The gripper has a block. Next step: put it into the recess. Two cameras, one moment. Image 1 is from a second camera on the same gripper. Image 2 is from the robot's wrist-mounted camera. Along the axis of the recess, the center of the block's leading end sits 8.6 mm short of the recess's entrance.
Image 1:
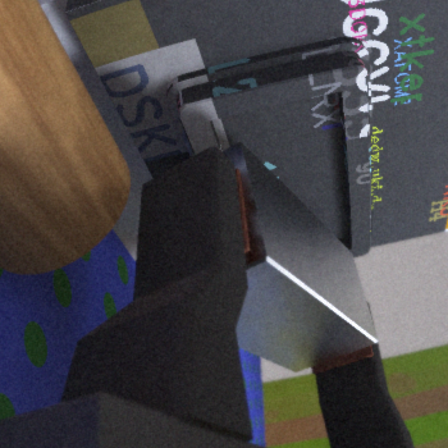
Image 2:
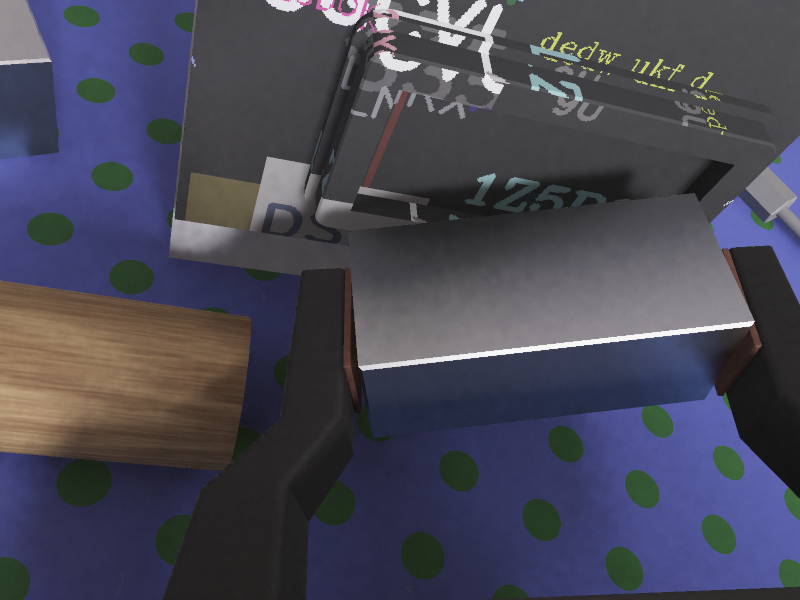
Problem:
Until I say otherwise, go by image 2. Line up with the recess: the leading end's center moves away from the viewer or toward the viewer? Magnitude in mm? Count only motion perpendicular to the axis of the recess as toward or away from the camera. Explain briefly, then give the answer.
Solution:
Image 2: leading end at (515, 255), recess at (540, 188)
Image 1: leading end at (262, 227), recess at (294, 195)
Let g be the gap along the axis, d the offset away from image 2's camera, and s the offset to the right in image 2
s ≈ -6.7 mm
In image 2 it looks 10.8 mm out along the axis: 0.75 g + 0.66 d + 0.02 s = 10.8
In image 1 it looks -9.3 mm across the axis (right is positive): -0.84 d + 0.54 s = -9.3
Solving: g = 8.6 mm, d = 6.8 mm
=> Toward, 6.8 mm

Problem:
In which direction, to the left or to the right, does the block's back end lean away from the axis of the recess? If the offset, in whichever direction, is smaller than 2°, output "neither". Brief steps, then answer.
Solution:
Leading end at (515, 255)
20 mm back along its center line: (538, 348)
If it were straight, that would be at (533, 350)
The difference has a component of 5.2 px to the right
At about 6.09 px/mm, that's 5.2 / 6.09 = 0.9 mm
Its back end leans asin(0.9 / 20) = 3° that way, so its leading end points to the left
=> Right

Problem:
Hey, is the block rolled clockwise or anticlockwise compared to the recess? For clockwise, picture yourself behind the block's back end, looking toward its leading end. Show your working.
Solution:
Across its leading end, its midline runs from (357, 273) to (672, 238)
Matched to the recess, that would run from (363, 234) to (648, 273)
So it's rolled about 21° anticlockwise
=> Anticlockwise

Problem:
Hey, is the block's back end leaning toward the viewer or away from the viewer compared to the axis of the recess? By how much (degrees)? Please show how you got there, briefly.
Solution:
If it were straight, the block would be seen about 54° from end-on
It's seen about 53° from end-on
Its back end leans 54 - 53 = 1° toward the viewer, so its leading end points away from the viewer
=> Toward, 1°
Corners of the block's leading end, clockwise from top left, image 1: (146, 195), (238, 141), (349, 252), (277, 284)
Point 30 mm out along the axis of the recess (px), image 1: (318, 301)
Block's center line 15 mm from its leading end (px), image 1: (274, 281)
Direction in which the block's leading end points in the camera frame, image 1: [-0.11, -0.85, 0.51]
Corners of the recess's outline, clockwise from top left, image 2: (398, 89), (735, 164), (642, 259), (350, 210)
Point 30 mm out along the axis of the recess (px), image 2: (573, 329)
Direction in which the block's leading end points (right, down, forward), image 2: [-0.10, -0.81, 0.58]
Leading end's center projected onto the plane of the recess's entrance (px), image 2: (508, 219)
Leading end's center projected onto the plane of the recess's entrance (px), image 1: (257, 199)

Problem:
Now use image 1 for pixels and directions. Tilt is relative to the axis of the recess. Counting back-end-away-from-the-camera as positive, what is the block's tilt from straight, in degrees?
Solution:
2 degrees
